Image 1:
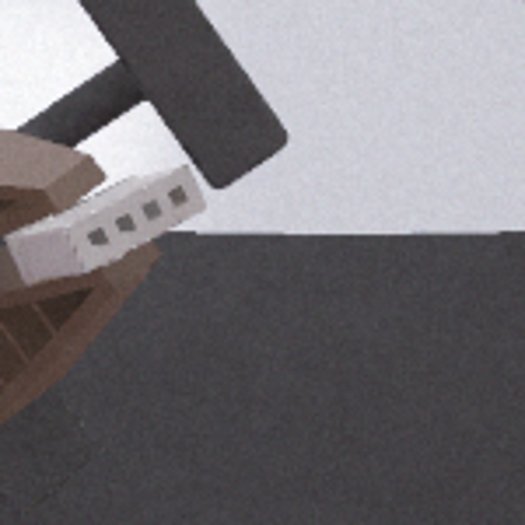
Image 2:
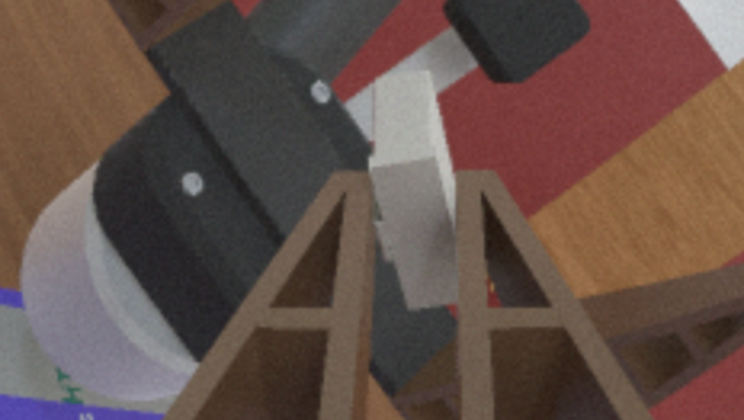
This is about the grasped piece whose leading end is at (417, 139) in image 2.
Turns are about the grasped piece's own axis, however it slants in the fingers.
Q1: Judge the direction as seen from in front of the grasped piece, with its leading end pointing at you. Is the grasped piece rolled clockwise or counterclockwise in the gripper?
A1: Clockwise
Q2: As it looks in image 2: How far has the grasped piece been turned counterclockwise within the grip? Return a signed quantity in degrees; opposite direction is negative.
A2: 10
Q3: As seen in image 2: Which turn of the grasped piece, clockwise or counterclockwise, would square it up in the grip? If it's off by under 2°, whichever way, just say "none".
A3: Clockwise
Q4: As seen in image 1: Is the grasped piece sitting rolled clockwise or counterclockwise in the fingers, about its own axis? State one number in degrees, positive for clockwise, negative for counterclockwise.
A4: 10
